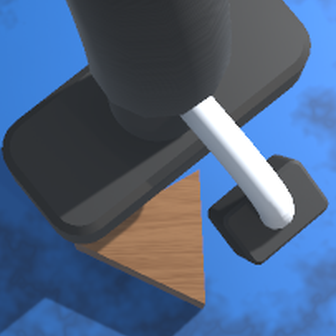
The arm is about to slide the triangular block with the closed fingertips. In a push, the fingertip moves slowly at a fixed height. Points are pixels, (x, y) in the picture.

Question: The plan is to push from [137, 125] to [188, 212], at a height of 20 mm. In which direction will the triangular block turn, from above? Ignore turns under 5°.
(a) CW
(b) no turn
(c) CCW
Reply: a
